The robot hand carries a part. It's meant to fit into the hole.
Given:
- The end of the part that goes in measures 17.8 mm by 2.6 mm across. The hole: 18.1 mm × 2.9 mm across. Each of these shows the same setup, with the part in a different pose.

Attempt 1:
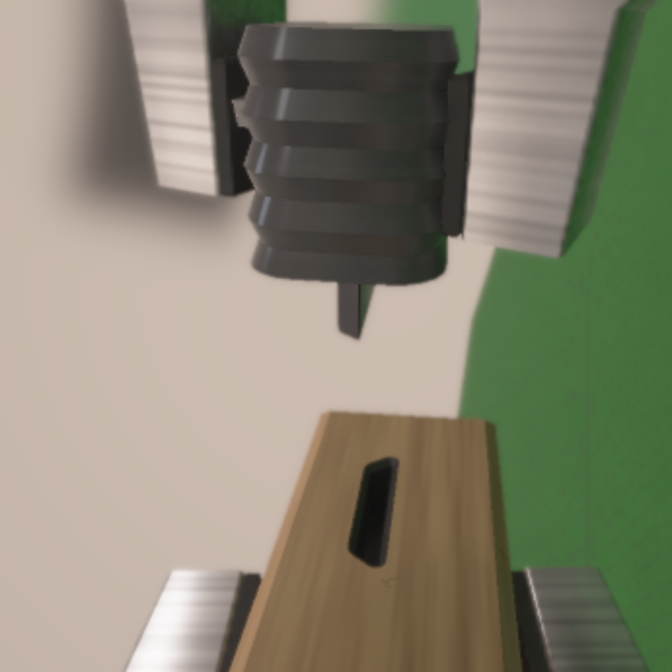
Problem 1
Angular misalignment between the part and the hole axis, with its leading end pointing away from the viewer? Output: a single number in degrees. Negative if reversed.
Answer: 2.3
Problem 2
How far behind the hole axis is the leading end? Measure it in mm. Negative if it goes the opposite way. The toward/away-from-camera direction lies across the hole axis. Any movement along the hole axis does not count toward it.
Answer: 2.4
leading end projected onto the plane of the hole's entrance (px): [361, 492]

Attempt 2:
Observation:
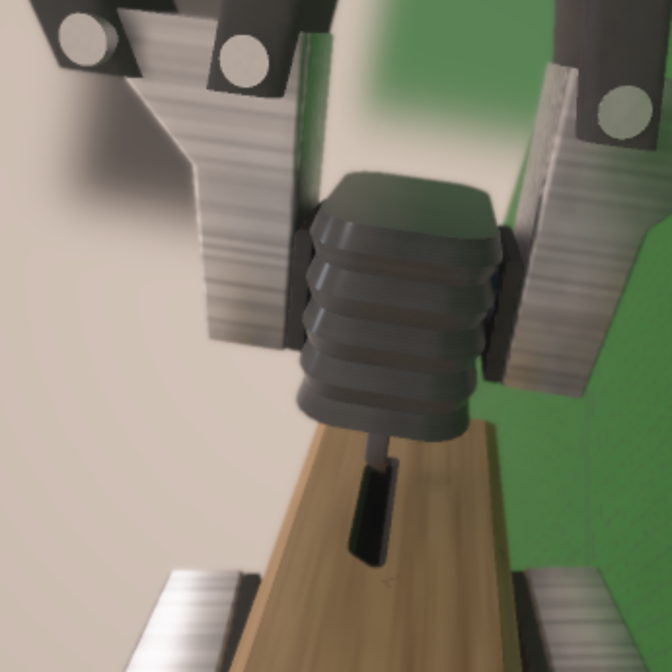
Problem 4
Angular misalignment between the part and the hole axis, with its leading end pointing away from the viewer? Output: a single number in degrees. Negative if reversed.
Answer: 0.8
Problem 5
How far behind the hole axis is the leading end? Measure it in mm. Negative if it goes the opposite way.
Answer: 4.0
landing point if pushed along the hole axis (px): [381, 484]

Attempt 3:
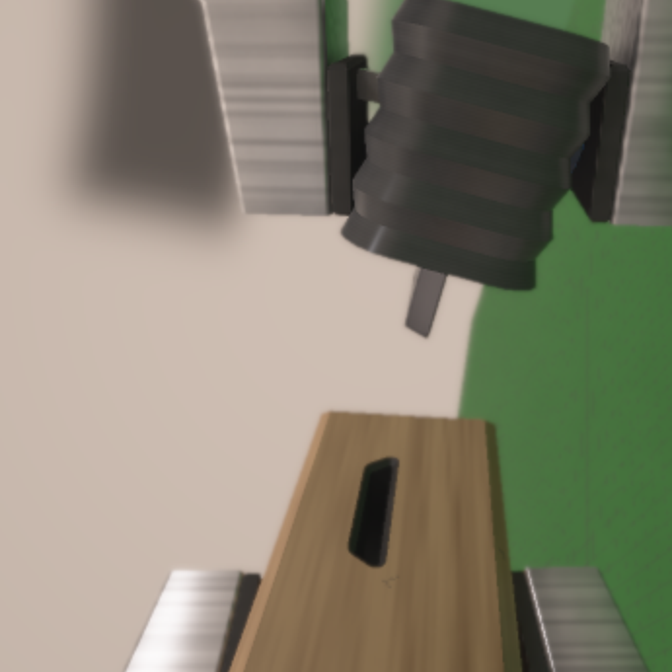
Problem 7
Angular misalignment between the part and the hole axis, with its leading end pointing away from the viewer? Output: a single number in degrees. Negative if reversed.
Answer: -1.7
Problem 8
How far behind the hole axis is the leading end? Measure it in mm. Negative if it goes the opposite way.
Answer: 0.3
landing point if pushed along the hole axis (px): [414, 503]

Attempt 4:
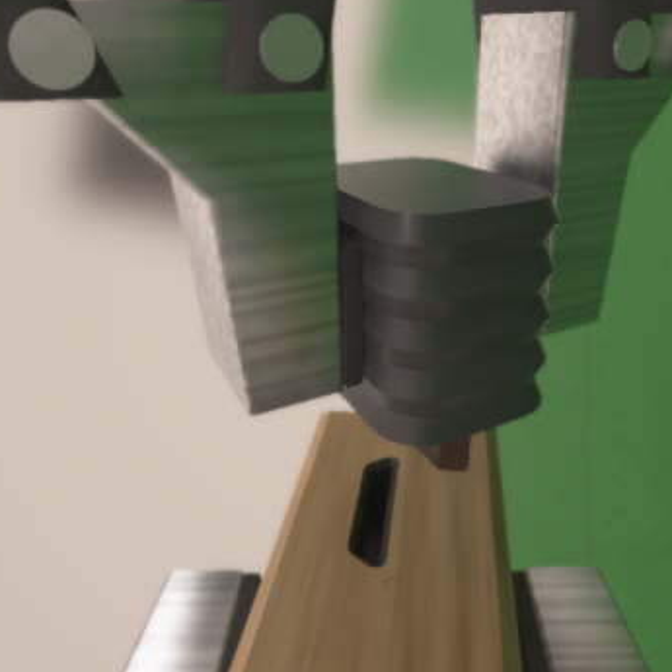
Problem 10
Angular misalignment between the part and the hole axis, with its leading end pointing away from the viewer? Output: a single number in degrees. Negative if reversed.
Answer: 0.0
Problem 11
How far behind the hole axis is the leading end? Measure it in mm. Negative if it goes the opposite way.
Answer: -1.3
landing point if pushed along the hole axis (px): [412, 513]

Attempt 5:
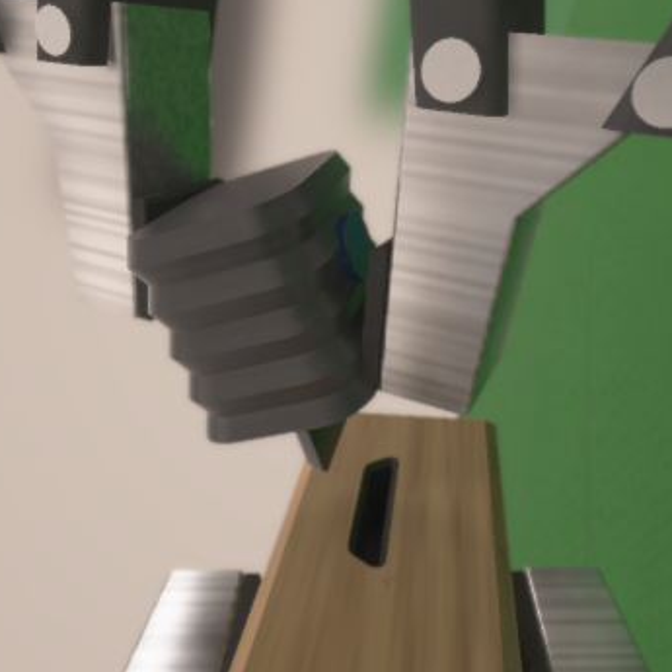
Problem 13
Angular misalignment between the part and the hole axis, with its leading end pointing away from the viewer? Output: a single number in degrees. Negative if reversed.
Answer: -2.1
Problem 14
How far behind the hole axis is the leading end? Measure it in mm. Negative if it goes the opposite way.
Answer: 0.2
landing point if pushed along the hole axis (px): [337, 505]

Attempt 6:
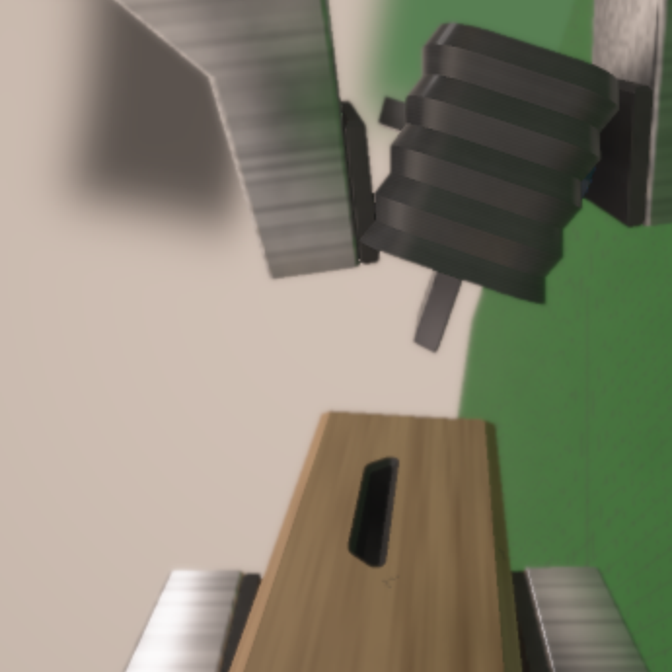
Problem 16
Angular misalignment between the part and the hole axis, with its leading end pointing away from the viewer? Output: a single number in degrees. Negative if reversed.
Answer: -12.5
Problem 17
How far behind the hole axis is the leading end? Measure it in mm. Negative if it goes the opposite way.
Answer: 0.2
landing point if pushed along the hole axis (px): [421, 504]

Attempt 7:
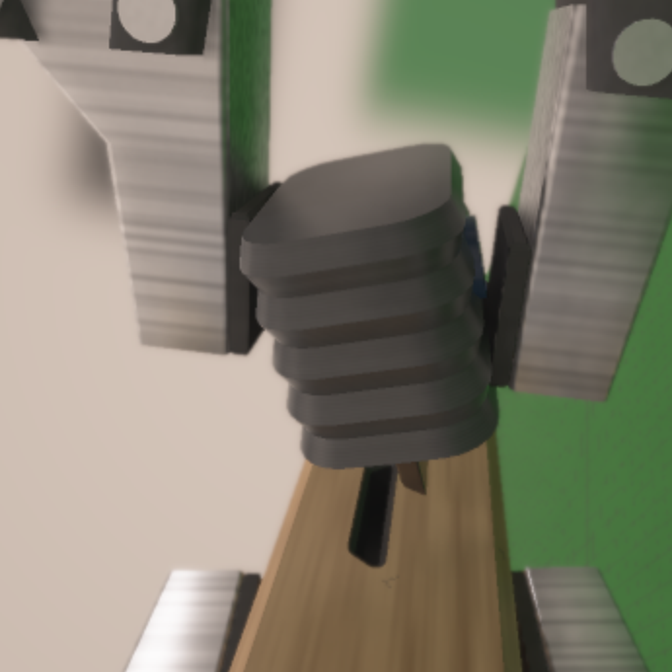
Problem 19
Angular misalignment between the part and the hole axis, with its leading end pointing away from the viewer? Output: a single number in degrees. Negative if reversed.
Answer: 4.0
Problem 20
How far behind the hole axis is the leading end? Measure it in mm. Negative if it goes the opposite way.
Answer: -4.4
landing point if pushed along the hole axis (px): [416, 531]

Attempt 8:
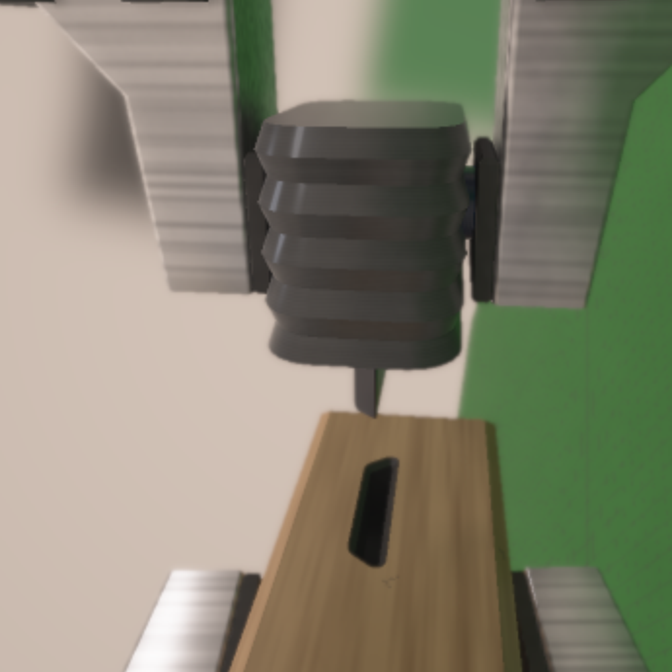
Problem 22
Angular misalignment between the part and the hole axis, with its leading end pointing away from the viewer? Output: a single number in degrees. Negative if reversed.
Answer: 0.0
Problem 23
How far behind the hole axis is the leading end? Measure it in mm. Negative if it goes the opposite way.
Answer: 0.0
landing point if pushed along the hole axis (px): [374, 505]
